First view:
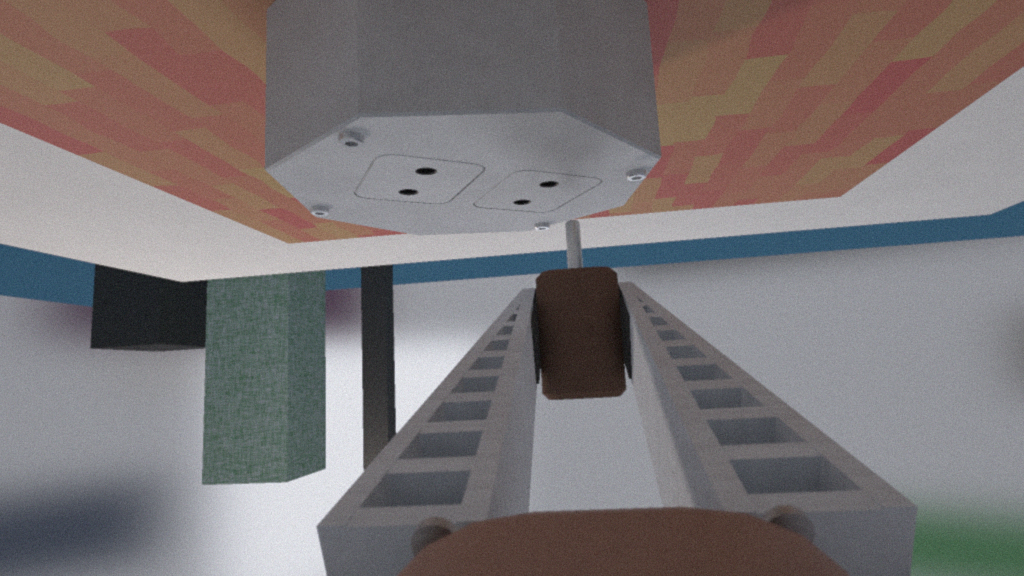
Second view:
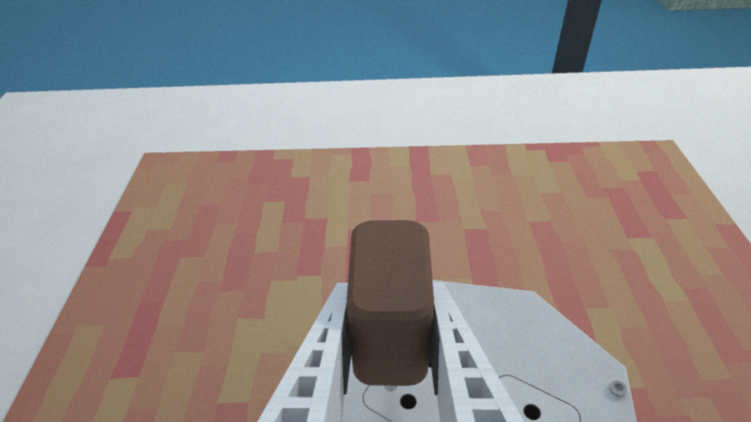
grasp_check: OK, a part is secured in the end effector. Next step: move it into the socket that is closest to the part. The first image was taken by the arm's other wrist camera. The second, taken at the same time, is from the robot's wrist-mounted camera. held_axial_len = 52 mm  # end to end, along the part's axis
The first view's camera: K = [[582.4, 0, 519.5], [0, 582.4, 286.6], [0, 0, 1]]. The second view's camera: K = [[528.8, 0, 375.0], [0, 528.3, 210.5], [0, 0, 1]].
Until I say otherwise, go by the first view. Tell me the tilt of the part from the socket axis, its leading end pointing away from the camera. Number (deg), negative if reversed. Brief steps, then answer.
If it were straight, the part would be seen about 76° from end-on
It's seen about 76° from end-on
Its rear end leans 76 - 76 = 0°
So: 0
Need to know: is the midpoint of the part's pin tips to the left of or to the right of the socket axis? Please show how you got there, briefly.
Leading end at [572, 229], socket at [534, 193]
Gap along the axis ≈ 12.5 mm
Pushed straight in, it lands at [569, 191]
Its miss has a component of 35.0 px to the right
Scale that way ≈ 3.13 px/mm
Offset = 35.0 / 3.13 = 11.2 mm
So: Right
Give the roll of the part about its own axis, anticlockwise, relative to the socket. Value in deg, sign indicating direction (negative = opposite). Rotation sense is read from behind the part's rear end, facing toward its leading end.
31
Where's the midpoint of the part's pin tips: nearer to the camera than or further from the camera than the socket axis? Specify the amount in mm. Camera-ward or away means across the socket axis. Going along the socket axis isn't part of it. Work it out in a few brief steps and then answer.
The first view: leading end at [572, 229], socket at [534, 193]
The second view: leading end at [390, 361], socket at [420, 380]
Let g be the gap along the axis, d the offset away from the first view's camera, and s the offset to the right in the first view
s ≈ 11.2 mm
In the first view it looks 11.8 mm out along the axis: 0.95 g + 0.3 d - 0.01 s = 11.8
In the second view it looks 5.3 mm out along the axis: 0.5 g + 0.86 d - 0.08 s = 5.3
Solving: g = 12.6 mm, d = -0.1 mm
So: Nearer, 0.1 mm
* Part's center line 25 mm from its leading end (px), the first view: [577, 307]
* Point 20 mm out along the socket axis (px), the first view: [538, 254]
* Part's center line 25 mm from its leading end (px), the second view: [390, 318]
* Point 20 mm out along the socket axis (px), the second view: [423, 350]
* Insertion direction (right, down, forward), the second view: [0.02, 0.74, 0.67]
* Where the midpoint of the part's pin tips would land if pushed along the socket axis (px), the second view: [390, 380]
